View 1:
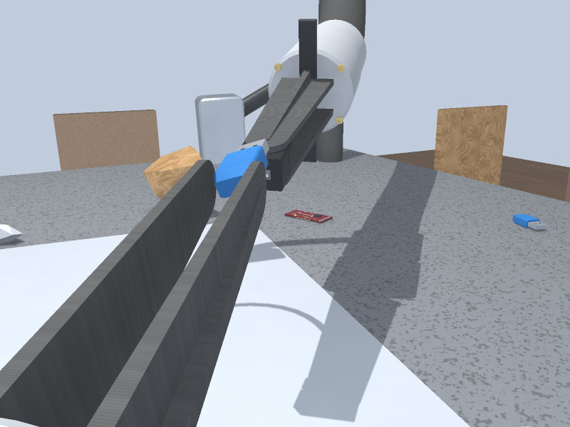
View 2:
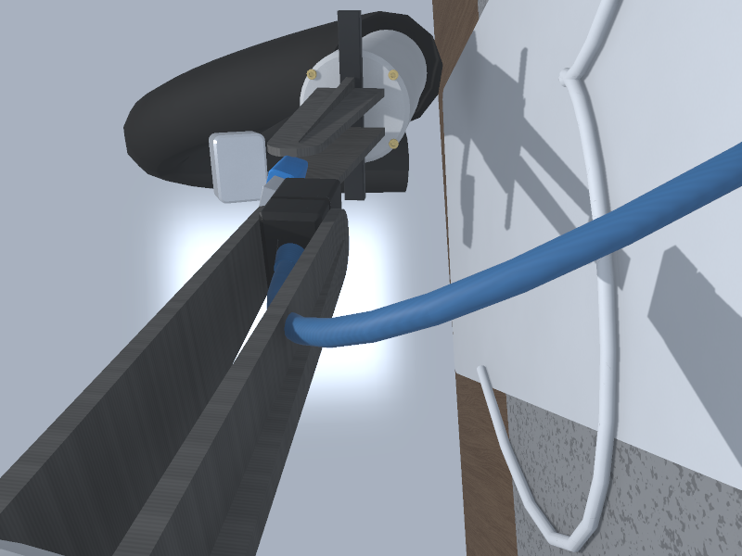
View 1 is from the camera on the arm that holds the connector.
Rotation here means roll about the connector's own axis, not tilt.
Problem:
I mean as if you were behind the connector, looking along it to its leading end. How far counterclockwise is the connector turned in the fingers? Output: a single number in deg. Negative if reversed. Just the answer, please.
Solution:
17
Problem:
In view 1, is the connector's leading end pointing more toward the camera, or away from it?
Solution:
Away
